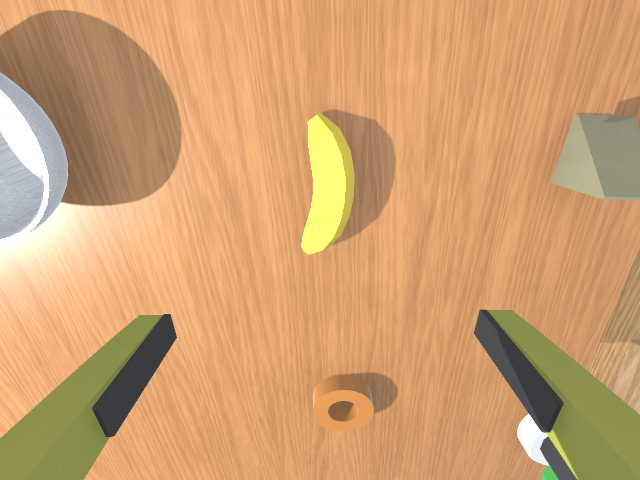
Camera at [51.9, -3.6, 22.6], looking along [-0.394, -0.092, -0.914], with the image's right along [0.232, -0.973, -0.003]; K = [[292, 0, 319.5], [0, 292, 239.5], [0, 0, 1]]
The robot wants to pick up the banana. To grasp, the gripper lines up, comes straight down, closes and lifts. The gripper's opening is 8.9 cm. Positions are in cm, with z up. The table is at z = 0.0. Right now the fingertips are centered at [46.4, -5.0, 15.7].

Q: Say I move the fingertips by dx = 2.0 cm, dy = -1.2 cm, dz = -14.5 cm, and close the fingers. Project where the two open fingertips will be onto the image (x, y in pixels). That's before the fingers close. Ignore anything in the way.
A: [283, 172] and [405, 170]

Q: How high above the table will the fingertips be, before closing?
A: 1.2 cm

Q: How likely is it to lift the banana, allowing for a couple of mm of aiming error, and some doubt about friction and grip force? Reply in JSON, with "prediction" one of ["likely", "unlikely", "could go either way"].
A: {"prediction": "could go either way"}
